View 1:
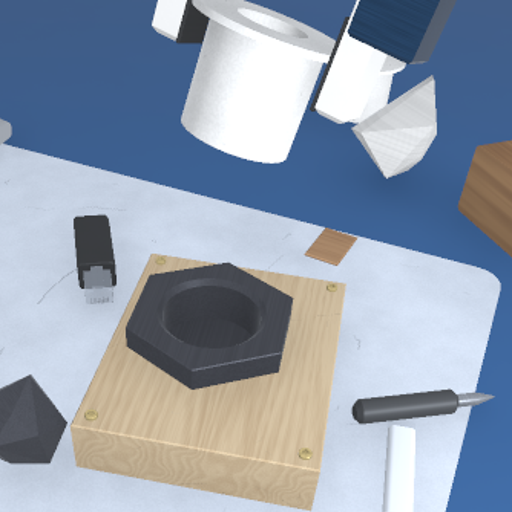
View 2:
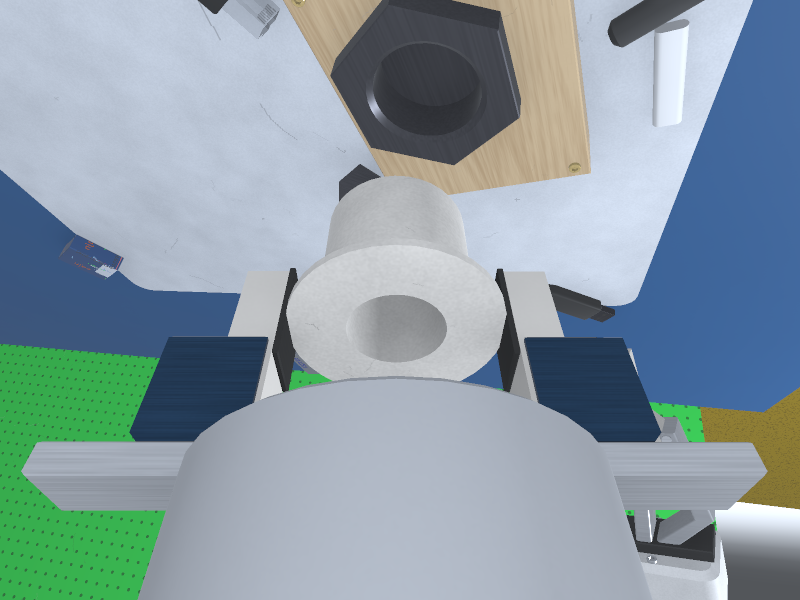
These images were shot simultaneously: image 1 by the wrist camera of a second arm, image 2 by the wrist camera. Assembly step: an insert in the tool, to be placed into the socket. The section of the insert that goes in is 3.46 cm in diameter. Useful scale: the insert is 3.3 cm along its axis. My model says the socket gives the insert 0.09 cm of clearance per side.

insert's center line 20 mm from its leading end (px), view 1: (256, 71)
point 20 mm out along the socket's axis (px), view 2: (417, 140)
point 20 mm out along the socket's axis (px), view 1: (214, 266)
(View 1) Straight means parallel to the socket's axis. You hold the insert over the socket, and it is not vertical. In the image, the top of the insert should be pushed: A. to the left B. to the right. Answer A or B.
A
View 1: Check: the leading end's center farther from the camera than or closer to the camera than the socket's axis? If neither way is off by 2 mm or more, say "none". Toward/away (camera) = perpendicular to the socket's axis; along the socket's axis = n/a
farther
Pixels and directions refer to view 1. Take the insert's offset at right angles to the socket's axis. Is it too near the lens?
No
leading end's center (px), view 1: (234, 137)
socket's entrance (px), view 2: (425, 97)
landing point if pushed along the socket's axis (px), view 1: (224, 299)
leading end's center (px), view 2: (396, 234)
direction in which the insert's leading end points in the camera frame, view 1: [-0.32, 0.75, 0.58]
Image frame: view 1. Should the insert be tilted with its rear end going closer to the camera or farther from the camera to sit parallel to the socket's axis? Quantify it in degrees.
9° closer
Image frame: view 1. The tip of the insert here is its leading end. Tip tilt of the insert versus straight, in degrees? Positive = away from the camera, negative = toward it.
-9°
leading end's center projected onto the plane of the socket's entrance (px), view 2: (426, 75)
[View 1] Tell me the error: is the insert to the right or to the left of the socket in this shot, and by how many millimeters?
To the right, 4.4 millimeters
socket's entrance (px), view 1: (211, 311)
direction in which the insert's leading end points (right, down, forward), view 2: [0.00, -0.70, 0.71]
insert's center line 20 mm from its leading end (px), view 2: (396, 287)
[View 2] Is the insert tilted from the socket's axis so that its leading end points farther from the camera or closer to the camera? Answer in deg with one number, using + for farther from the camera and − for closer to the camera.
17
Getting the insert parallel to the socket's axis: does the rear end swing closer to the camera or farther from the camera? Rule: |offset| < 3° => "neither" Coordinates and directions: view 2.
farther
